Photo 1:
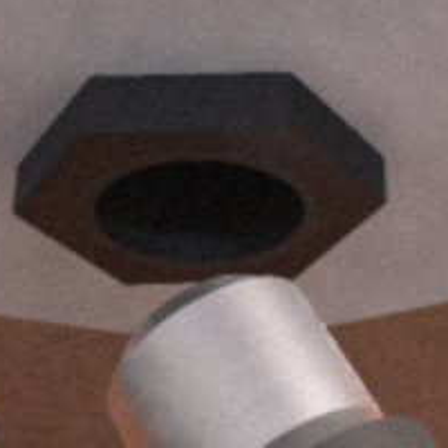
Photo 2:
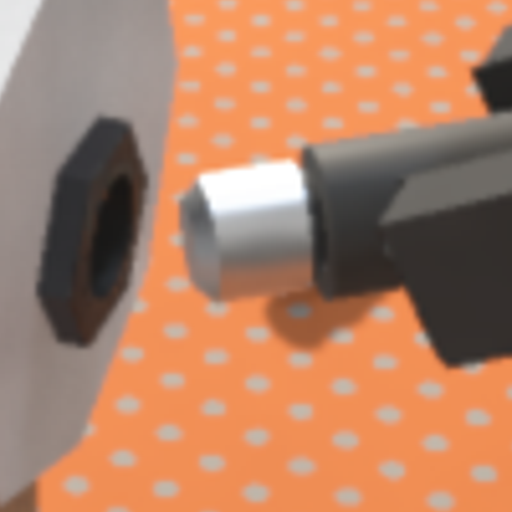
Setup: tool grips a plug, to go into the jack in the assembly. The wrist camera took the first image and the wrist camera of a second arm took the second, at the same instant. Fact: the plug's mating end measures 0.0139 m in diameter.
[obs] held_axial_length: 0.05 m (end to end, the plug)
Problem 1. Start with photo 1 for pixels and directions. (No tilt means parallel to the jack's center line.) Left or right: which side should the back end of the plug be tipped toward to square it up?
Left
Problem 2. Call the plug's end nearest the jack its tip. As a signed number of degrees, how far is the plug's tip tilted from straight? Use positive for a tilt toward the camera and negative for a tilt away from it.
-7°
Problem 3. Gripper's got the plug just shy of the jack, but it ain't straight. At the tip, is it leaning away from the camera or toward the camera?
Away
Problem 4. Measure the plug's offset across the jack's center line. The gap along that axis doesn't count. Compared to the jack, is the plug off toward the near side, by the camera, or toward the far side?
Toward the near side, 1 mm.
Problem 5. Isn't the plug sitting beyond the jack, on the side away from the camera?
No
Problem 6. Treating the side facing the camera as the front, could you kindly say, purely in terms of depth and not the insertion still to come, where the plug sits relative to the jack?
In front of it
